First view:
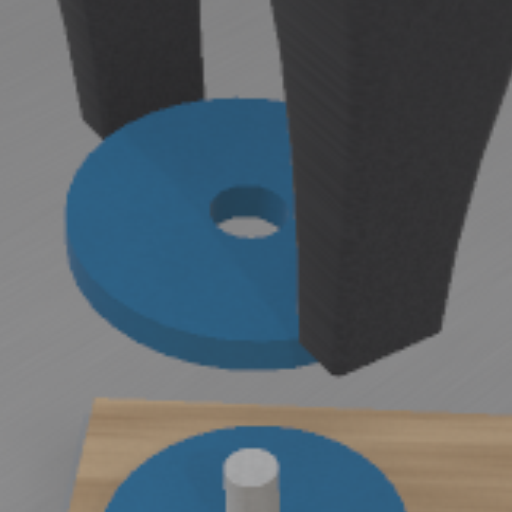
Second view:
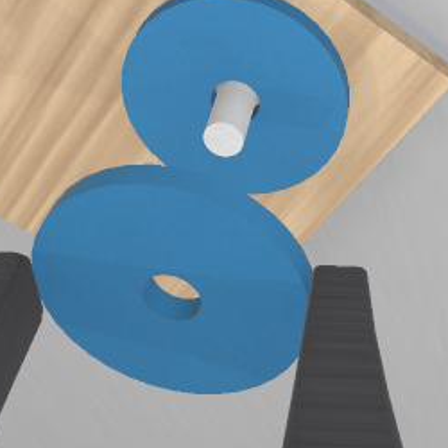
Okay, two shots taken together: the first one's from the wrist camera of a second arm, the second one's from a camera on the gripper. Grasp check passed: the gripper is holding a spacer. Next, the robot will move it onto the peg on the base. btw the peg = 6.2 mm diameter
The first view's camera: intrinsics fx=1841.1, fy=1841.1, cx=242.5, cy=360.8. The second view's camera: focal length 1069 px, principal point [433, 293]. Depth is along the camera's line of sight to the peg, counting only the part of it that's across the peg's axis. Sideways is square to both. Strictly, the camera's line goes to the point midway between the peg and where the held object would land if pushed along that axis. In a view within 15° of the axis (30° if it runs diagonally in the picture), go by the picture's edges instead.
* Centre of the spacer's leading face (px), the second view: [181, 276]
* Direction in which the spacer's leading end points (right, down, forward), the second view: [0.12, -0.67, 0.73]
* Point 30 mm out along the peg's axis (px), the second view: [184, 260]

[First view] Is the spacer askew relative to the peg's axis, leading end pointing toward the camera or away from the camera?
Away
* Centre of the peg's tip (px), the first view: [250, 467]
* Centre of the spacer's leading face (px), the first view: [247, 242]
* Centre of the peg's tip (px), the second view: [223, 139]
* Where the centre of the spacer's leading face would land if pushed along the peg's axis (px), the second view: [223, 143]
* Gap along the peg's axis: 32.5 mm

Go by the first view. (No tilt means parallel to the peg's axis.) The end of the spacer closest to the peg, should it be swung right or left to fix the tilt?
It should be swung right.

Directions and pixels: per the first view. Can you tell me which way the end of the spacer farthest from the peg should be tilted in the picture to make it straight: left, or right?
Left
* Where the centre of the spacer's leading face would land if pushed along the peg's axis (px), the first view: [257, 465]

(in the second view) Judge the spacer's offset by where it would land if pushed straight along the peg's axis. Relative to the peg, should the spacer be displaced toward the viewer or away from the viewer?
Toward the viewer

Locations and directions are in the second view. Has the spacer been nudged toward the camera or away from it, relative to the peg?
Away from it
